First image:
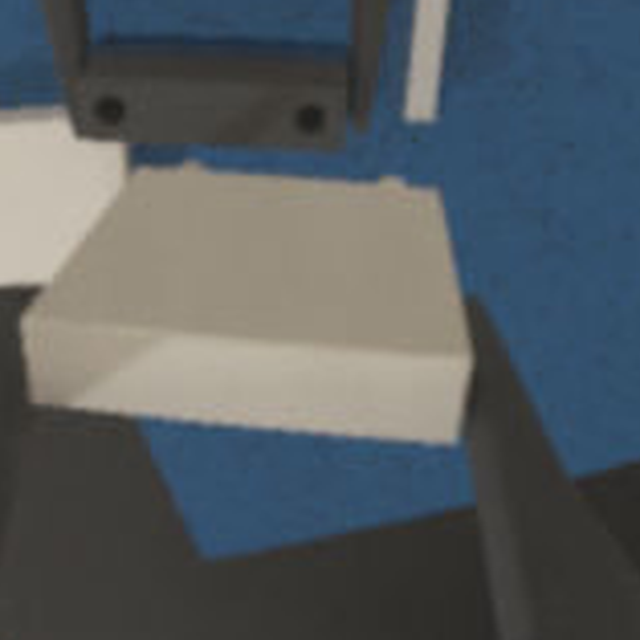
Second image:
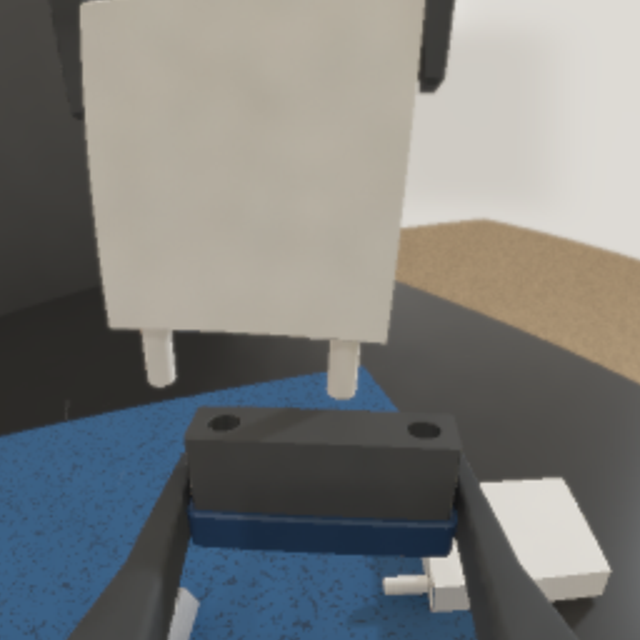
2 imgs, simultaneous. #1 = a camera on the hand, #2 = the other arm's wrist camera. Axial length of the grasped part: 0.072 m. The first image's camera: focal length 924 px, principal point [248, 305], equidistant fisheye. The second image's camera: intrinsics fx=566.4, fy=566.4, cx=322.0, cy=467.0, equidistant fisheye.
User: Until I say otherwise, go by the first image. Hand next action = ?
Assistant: Tilt the grasped part's rear end 4° to the right and 6° further from the camera, pivoting on its tip. Shift the grasped part 16.5 mm to the left and 9.7 mm nearer to the camera. Then push it straight in.

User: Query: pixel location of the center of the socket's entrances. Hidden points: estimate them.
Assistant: [209, 114]

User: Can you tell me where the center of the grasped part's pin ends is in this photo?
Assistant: [291, 181]

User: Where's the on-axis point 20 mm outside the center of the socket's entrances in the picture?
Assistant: [195, 159]

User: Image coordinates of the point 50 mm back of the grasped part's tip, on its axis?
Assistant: [261, 299]

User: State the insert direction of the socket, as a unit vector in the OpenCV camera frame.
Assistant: [0.07, -0.54, 0.84]

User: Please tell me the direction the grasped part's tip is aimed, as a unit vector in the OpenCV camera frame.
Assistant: [0.12, -0.43, 0.89]

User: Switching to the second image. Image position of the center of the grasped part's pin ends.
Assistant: [249, 386]

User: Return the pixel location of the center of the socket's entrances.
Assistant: [322, 425]

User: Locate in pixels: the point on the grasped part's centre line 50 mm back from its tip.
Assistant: [247, 123]

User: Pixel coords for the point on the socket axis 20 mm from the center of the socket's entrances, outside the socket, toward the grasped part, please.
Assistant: [323, 317]

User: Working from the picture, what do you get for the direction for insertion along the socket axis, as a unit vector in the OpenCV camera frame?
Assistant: [-0.01, 0.83, 0.56]

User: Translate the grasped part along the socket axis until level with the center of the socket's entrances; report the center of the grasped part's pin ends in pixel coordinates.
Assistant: [249, 393]

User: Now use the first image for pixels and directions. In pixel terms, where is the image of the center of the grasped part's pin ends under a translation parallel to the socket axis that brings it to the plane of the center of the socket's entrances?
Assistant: [291, 178]

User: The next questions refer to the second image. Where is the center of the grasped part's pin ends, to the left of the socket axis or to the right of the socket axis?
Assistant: Left

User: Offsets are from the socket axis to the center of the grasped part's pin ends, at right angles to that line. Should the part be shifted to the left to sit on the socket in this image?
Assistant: No

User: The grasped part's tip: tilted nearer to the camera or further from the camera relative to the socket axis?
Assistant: Further

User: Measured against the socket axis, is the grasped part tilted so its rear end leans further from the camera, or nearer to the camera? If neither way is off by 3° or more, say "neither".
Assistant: Nearer
